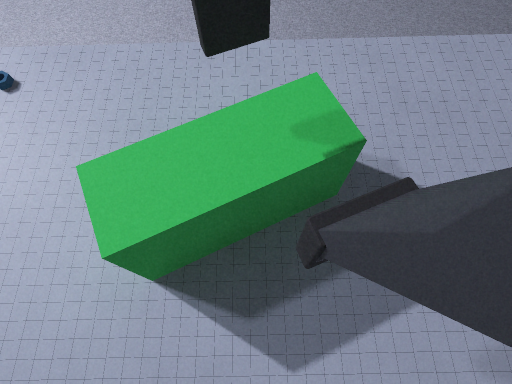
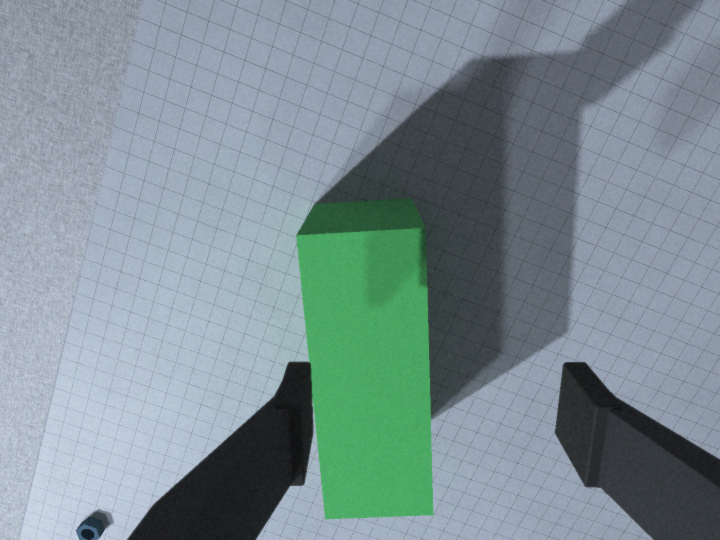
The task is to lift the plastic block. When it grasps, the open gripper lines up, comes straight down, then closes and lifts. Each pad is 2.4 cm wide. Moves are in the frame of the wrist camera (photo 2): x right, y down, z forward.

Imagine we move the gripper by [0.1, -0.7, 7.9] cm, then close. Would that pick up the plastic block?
No

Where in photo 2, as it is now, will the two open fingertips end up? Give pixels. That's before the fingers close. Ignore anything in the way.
[329, 344] and [496, 344]

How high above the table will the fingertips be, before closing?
2.8 cm

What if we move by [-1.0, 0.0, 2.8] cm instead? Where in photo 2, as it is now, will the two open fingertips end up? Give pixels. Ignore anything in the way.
[293, 380] and [504, 380]

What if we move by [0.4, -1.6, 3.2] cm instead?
[330, 336] and [536, 336]
